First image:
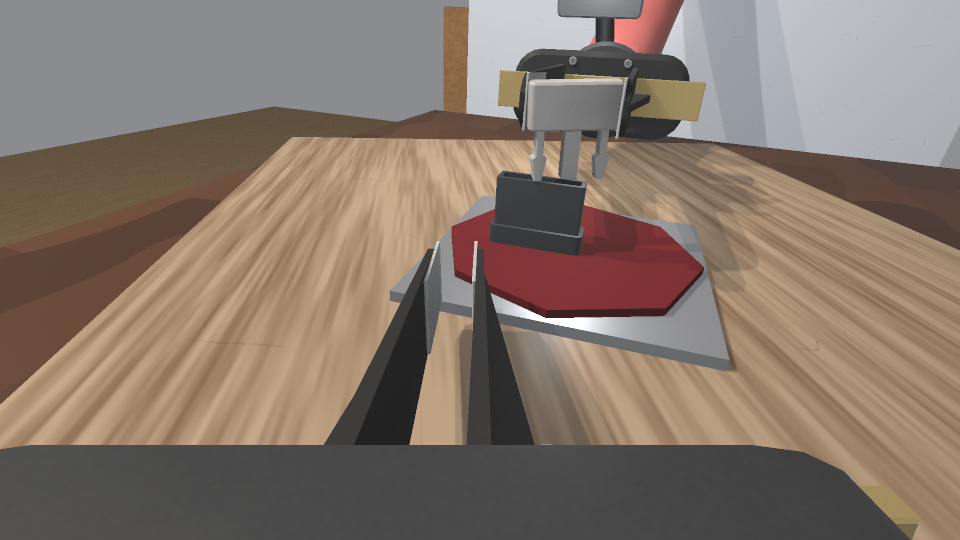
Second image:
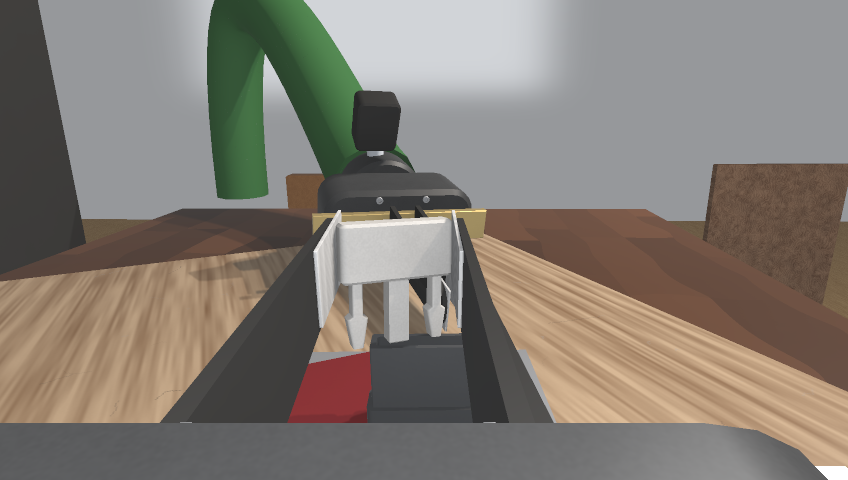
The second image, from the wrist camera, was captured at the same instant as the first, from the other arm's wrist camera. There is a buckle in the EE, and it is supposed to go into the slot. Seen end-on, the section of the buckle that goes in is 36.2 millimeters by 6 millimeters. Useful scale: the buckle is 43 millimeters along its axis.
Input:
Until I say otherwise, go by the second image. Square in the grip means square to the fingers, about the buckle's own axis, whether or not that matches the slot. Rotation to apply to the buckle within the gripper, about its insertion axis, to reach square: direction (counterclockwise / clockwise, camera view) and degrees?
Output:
clockwise, 23°
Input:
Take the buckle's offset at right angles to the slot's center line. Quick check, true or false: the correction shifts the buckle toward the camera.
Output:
False
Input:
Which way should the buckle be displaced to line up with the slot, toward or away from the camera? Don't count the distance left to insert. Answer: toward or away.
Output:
away
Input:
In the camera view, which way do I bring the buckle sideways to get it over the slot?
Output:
To the right
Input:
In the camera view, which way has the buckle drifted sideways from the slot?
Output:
To the left
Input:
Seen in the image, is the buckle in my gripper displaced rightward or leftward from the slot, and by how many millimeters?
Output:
Leftward, 11.4 mm
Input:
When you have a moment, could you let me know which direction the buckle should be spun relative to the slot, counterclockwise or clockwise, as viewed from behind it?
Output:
Clockwise
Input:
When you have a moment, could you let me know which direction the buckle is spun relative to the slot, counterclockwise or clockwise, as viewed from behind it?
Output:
Counterclockwise
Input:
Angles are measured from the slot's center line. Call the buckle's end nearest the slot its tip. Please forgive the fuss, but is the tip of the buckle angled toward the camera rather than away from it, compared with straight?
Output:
Yes
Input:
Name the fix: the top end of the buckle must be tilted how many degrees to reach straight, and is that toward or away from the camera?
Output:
4 degrees toward the camera
